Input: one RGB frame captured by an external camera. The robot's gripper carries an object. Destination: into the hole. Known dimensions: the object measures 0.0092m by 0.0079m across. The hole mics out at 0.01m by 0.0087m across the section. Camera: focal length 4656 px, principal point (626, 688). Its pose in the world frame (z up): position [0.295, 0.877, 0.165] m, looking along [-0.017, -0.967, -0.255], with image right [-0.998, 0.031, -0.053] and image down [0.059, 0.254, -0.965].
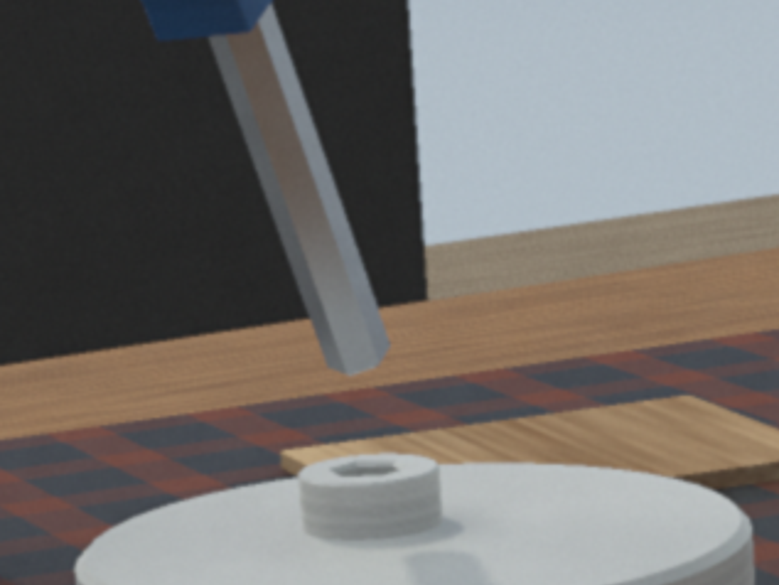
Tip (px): (360, 359)
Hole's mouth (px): (368, 468)
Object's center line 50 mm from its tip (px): (248, 44)
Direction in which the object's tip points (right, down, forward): [0.26, 0.79, 0.56]
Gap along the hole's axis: 15.8 mm
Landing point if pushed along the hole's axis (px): (368, 471)
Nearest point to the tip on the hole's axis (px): (361, 356)
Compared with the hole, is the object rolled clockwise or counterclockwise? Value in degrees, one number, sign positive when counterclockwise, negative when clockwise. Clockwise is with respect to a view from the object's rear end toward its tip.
17
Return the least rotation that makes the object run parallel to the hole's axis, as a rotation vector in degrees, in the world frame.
[20, -13, 0]
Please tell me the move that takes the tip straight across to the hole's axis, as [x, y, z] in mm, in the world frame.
[0.0, -2.3, 0.0]
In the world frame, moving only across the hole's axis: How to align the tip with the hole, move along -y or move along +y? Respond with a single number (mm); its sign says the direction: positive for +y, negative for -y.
-2.3
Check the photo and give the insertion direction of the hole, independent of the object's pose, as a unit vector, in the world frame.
[0.00, 0.00, -1.00]
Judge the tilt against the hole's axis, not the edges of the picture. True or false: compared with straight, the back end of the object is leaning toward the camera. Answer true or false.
true
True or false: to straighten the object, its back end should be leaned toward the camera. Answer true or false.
false
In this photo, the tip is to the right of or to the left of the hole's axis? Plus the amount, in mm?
Left, 0.1 mm
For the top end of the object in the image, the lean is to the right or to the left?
left
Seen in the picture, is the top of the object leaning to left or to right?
left
